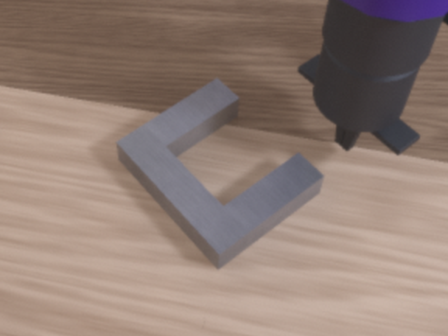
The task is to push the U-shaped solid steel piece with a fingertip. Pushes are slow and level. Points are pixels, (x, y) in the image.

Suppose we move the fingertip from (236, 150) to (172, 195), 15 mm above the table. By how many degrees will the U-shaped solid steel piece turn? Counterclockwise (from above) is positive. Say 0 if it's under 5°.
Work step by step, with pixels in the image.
In the image, it goes mostly left.
The center of mass is at (208, 173).
The push's line passes through the center of mass.
Pushing left, through the center of mass, slides it with almost no turn.
Answer: 0
